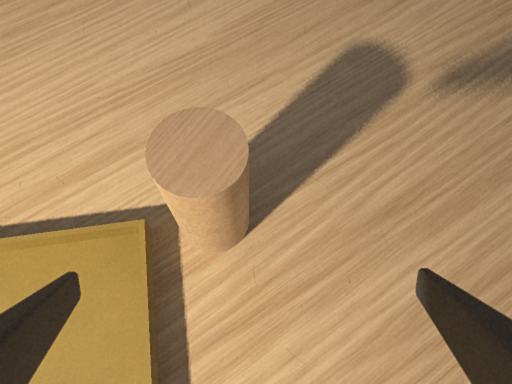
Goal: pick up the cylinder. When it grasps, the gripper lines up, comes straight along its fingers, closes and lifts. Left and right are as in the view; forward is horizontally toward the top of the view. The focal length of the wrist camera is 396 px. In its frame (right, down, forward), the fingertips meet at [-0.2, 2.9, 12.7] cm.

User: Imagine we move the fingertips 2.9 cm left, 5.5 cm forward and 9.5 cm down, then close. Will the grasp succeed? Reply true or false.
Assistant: false

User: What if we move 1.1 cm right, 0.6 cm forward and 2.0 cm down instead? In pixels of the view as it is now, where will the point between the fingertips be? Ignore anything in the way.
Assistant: [279, 274]

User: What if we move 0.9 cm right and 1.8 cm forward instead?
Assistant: [277, 228]

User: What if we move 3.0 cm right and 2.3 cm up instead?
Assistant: [361, 268]
